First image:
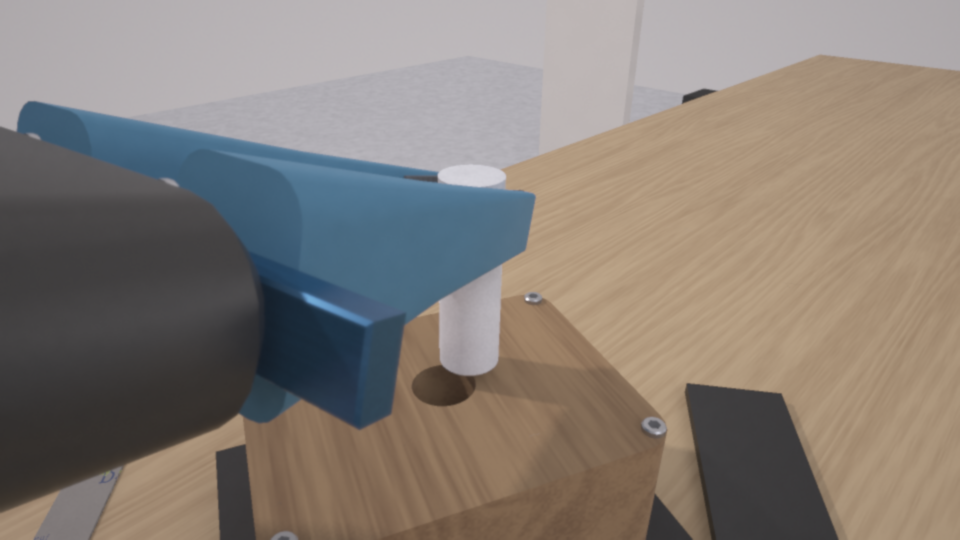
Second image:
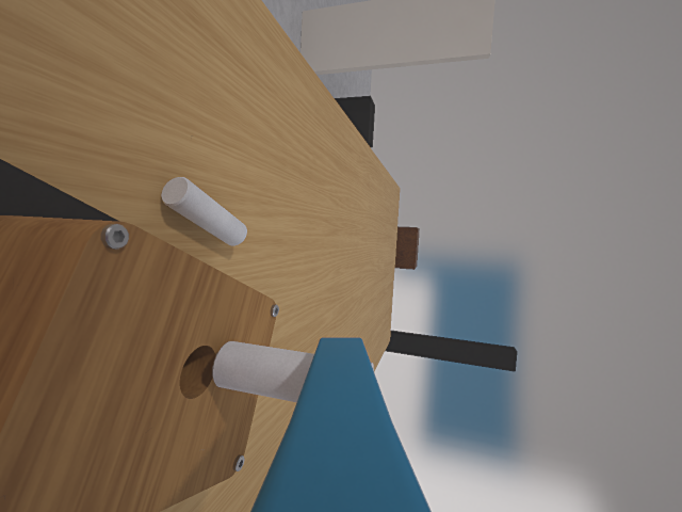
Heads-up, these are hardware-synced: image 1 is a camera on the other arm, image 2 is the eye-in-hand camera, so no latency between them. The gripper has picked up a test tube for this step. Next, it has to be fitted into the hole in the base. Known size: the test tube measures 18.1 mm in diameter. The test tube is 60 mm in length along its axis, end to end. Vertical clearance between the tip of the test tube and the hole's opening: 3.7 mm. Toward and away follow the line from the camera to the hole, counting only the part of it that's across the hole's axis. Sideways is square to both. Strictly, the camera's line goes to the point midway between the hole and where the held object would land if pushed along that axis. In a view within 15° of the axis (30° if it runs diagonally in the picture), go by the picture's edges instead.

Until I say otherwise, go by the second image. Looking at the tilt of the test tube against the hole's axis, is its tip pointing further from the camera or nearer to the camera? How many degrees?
nearer, 1°
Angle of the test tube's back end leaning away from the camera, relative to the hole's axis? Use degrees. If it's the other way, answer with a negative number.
1
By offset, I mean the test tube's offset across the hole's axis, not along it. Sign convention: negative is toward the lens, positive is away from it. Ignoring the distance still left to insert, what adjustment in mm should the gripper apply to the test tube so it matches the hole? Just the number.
-9.5
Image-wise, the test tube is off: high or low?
High
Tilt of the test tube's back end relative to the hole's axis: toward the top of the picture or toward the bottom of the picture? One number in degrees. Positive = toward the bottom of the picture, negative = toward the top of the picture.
-1
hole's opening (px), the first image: [443, 384]
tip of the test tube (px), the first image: [469, 359]
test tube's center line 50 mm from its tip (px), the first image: [471, 209]
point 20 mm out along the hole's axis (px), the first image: [442, 330]
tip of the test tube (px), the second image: [225, 363]
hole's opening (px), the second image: [199, 371]
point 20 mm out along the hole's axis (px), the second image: [244, 381]
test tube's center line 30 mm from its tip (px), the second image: [292, 375]
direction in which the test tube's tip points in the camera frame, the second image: [-0.96, -0.07, 0.26]
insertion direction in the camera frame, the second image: [-0.96, -0.07, 0.29]
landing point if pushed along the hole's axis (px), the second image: [217, 361]
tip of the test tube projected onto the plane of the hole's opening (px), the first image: [469, 369]
